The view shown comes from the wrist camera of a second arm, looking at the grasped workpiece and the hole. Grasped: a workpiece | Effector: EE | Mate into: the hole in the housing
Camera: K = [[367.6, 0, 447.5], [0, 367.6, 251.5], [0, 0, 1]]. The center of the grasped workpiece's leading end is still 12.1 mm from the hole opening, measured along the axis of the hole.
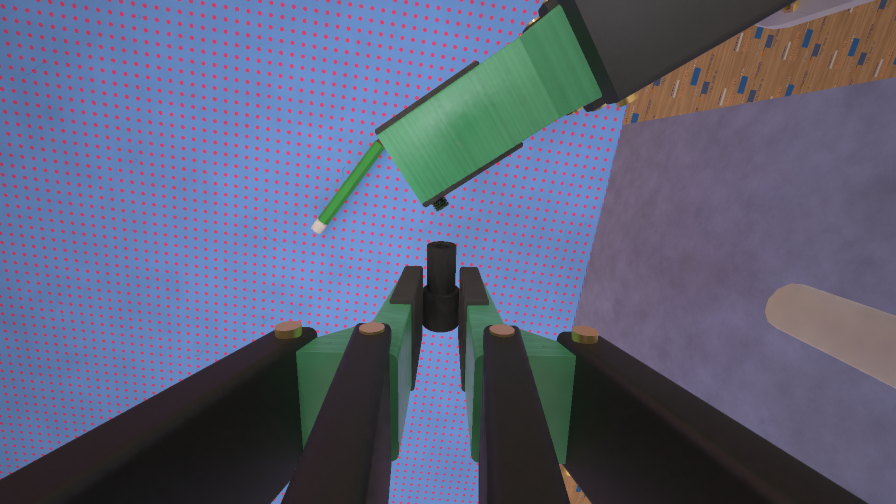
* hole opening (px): (441,245)
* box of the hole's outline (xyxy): [432, 242, 450, 247]
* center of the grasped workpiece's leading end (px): (442,207)
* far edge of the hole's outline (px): (441,242)
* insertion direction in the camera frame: [-0.02, 0.95, 0.30]
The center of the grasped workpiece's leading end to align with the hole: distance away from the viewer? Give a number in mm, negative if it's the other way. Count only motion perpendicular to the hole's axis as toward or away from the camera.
0.0
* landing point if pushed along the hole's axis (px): (442,245)
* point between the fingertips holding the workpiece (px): (403,167)
